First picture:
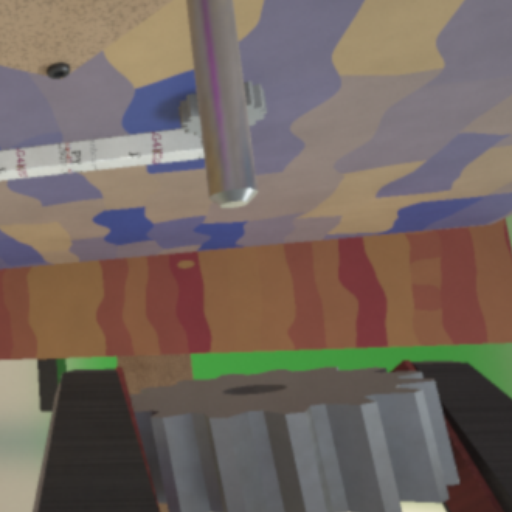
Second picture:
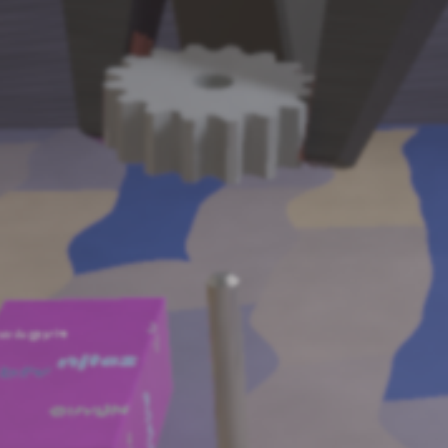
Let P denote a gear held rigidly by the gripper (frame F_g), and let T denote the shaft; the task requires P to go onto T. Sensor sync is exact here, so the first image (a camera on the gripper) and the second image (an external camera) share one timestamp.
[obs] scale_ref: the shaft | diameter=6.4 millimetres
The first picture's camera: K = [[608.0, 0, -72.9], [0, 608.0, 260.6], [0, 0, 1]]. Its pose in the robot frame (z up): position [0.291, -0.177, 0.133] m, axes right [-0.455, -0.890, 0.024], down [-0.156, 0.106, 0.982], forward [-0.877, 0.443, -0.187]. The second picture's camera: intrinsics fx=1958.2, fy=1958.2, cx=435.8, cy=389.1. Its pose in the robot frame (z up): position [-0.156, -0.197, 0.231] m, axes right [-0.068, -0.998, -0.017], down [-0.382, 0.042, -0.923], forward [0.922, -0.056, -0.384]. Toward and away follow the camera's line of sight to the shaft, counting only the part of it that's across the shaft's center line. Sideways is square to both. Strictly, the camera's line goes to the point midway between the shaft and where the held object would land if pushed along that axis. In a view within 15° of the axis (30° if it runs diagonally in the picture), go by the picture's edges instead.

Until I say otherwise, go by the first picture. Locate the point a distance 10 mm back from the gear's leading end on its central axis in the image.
[269, 464]
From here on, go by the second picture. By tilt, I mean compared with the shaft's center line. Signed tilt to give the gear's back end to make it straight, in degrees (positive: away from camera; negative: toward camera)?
+7°
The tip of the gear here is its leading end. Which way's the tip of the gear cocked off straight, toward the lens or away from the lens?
Away
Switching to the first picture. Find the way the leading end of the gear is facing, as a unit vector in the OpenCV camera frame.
[-0.15, -0.98, 0.12]
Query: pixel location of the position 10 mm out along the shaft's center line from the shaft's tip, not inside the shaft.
[242, 273]
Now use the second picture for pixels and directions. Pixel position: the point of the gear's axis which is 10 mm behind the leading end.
[212, 90]
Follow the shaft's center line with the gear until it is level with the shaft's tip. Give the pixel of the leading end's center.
[219, 275]
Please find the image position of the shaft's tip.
[221, 274]
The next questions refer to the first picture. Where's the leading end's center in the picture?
[253, 389]
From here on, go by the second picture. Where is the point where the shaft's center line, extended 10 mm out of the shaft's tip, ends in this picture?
[218, 223]
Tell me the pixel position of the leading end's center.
[211, 141]
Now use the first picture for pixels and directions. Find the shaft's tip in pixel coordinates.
[234, 204]
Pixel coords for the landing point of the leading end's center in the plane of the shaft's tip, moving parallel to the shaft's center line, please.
[231, 206]
